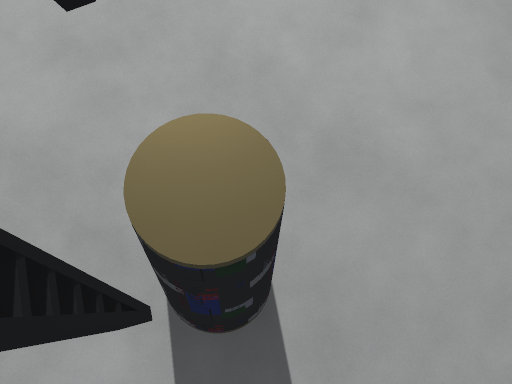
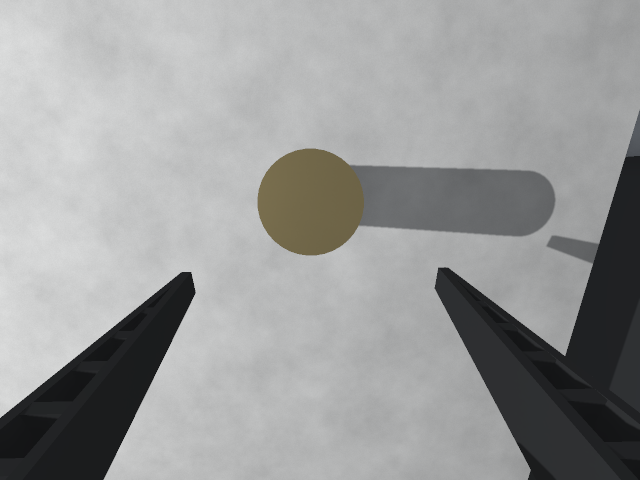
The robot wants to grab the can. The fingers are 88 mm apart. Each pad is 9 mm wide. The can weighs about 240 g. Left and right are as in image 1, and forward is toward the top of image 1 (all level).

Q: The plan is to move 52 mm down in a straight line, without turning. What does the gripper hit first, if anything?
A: Nothing
